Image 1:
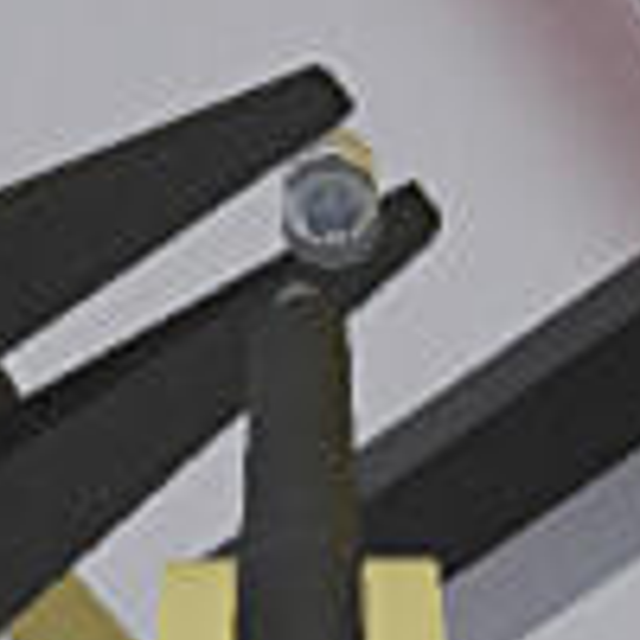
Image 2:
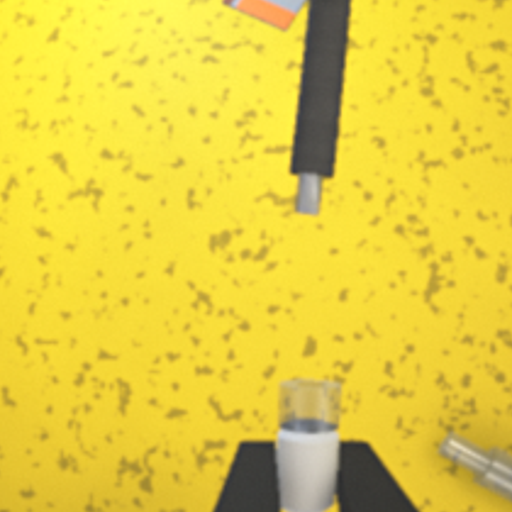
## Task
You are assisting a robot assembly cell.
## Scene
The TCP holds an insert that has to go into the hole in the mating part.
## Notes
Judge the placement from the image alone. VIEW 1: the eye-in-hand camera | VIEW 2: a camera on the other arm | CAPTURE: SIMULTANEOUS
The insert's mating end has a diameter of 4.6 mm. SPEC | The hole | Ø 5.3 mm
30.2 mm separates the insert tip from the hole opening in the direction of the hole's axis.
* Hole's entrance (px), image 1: (330, 220)
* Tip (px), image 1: (299, 306)
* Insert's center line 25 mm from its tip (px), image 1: (299, 426)
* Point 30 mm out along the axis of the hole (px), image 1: (333, 304)
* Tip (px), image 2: (306, 214)
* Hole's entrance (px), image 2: (310, 384)
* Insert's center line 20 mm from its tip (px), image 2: (319, 102)
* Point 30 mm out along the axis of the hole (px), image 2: (315, 217)
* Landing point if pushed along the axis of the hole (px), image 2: (301, 386)
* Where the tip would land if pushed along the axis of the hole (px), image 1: (301, 221)
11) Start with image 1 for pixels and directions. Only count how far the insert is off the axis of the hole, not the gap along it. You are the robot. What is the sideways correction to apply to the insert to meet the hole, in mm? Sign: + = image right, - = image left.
+3 mm
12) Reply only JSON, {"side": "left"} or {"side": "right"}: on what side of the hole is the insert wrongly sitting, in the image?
{"side": "left"}
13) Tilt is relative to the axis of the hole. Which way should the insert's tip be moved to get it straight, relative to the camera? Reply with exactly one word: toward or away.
away
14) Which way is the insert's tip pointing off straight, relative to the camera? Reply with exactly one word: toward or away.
toward
